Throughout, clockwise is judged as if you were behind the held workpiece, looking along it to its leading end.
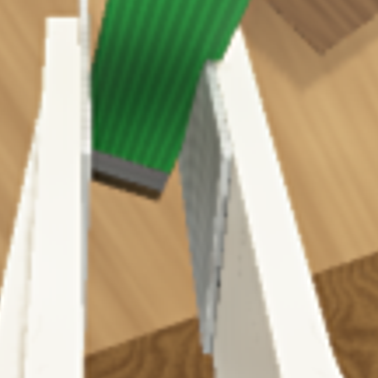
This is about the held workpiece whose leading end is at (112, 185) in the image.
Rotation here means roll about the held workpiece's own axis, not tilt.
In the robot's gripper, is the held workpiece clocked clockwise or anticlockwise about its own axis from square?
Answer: Clockwise
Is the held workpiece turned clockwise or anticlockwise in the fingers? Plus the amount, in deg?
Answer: Clockwise, 16°
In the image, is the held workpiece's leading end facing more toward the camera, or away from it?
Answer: Away
